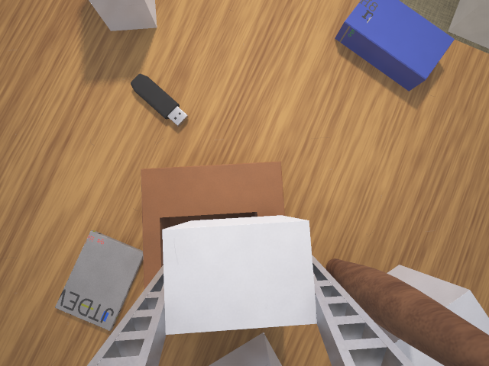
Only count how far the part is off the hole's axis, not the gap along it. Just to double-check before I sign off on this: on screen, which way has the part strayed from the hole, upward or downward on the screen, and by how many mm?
Upward, 1.4 mm
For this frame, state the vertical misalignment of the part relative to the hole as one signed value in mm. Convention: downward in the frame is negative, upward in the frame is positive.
+1.4 mm
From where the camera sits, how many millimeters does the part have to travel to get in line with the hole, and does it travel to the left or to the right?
18.6 mm, to the left
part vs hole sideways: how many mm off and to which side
18.6 mm, right
